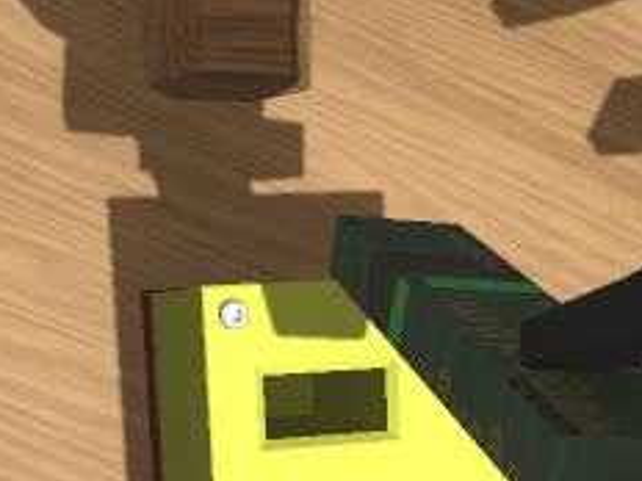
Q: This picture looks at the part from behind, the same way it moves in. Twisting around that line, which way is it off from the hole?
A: Clockwise.
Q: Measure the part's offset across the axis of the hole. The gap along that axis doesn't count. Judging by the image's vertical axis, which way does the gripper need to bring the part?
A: Down
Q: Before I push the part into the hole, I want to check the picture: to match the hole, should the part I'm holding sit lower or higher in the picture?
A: lower
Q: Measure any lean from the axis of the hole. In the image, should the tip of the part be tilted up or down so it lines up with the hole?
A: down
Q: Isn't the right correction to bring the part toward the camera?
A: Yes
